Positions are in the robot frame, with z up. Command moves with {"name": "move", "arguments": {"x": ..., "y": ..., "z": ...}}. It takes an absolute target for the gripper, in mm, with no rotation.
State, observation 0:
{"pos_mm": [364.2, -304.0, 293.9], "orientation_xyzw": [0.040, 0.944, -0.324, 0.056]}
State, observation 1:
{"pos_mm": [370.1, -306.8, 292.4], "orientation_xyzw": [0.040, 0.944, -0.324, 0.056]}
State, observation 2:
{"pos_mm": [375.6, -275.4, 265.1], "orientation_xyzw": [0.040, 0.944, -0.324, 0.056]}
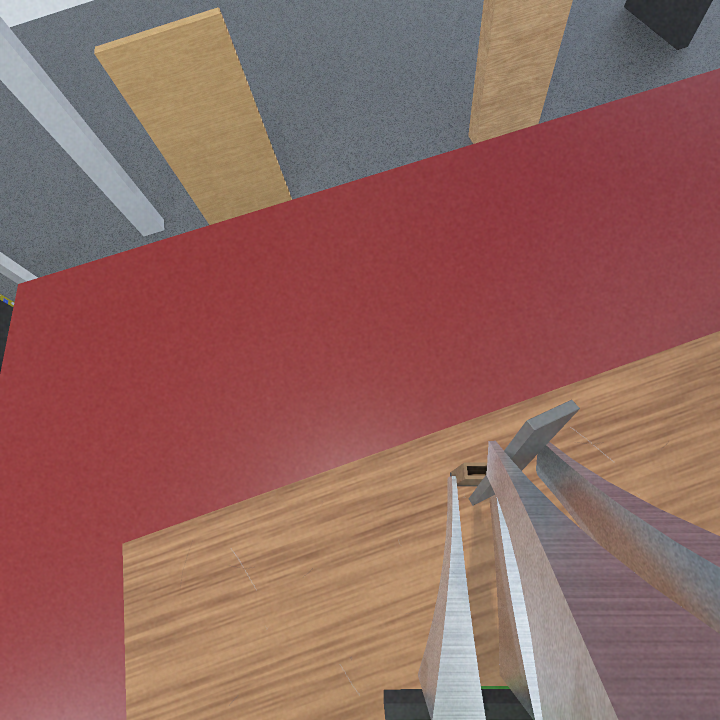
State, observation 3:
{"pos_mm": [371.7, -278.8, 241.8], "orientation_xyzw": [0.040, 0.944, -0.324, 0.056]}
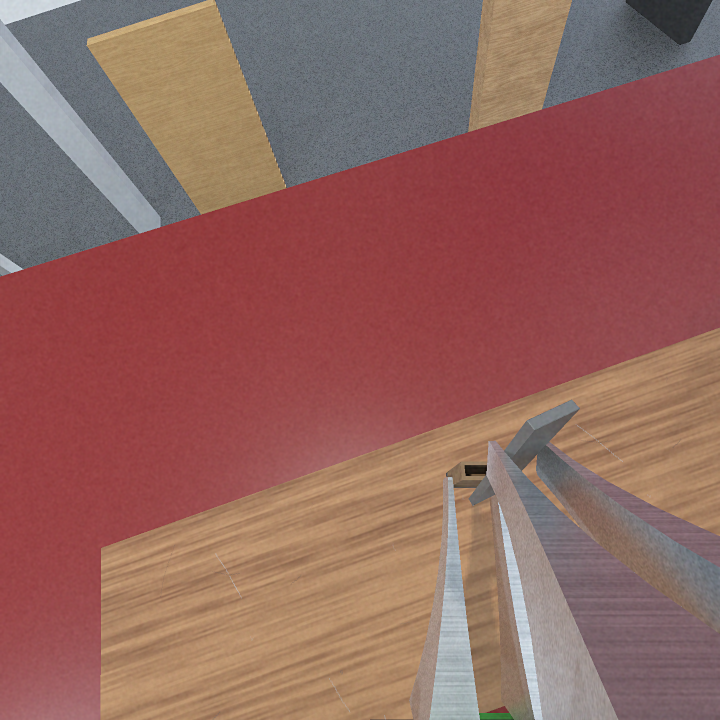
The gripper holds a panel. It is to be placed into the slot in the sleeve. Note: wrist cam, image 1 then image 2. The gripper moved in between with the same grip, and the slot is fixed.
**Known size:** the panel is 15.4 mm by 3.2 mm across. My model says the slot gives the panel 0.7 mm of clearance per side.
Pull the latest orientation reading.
[0.040, 0.944, -0.324, 0.056]
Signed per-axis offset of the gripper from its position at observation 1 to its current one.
[1.6, 28.0, -50.6]
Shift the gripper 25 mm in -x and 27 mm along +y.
{"name": "move", "arguments": {"x": 346.7, "y": -251.8, "z": 241.8}}
